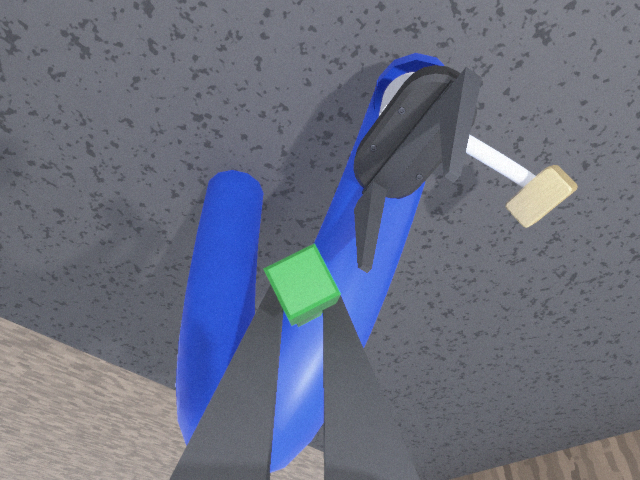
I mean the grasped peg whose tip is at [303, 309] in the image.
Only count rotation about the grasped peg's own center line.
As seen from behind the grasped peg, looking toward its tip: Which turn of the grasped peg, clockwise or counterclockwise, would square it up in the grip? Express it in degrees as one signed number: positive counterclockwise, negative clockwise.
-28
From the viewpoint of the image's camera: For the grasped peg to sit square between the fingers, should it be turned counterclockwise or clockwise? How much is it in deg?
clockwise, 28 degrees
